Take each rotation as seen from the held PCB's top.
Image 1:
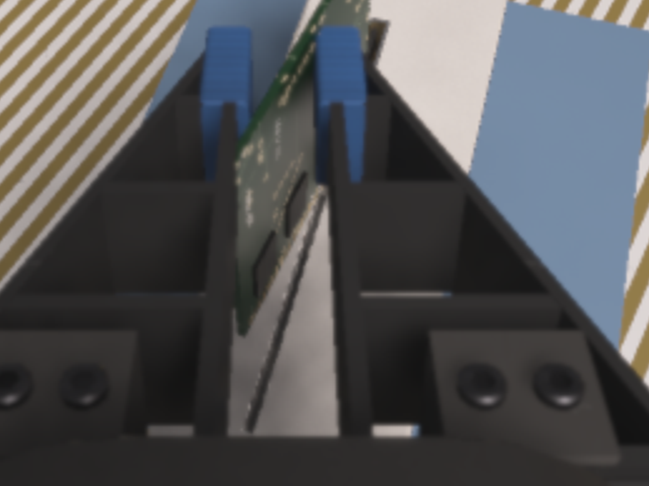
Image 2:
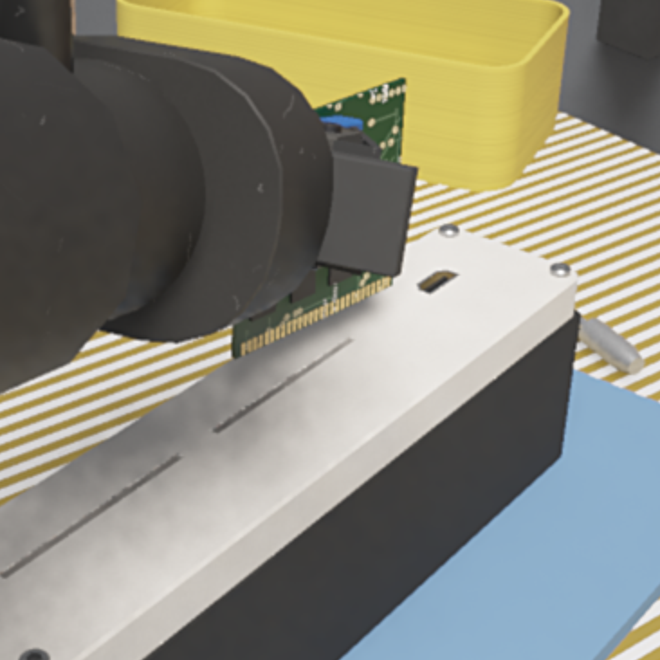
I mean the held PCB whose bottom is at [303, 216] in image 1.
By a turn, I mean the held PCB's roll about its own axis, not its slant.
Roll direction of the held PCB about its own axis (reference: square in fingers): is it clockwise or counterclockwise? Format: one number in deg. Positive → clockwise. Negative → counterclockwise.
+25
